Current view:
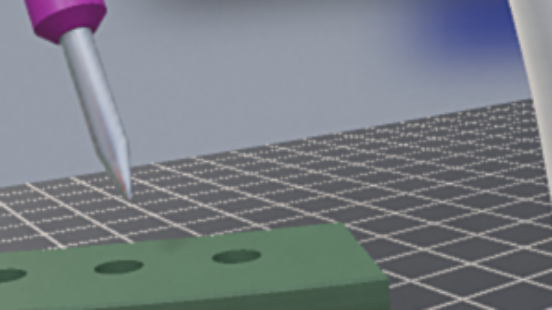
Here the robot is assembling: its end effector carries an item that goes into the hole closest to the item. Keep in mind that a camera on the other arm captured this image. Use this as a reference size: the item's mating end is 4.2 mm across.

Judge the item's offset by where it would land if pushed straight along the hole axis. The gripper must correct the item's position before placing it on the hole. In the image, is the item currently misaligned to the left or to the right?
To the right
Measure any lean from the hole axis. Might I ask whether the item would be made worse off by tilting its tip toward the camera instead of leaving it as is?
Yes
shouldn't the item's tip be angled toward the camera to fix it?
no
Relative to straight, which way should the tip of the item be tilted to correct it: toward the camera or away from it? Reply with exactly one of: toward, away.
away
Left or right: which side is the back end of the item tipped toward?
Left
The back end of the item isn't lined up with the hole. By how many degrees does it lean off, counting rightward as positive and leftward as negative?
-12.4°
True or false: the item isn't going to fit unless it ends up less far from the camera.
False
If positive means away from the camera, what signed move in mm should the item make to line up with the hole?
+3 mm
